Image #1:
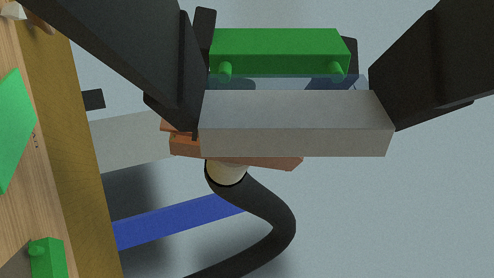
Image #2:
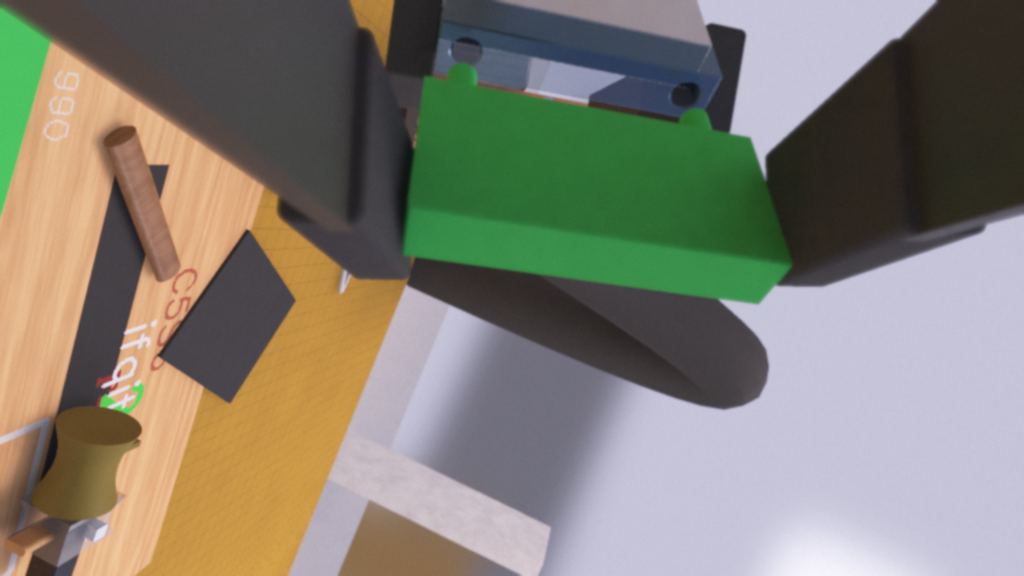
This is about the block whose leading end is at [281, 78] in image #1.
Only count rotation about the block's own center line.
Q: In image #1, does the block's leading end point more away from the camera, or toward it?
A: Toward

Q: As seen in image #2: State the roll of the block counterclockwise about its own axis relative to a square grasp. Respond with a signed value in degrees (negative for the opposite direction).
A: -12

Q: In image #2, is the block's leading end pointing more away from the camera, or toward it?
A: Away
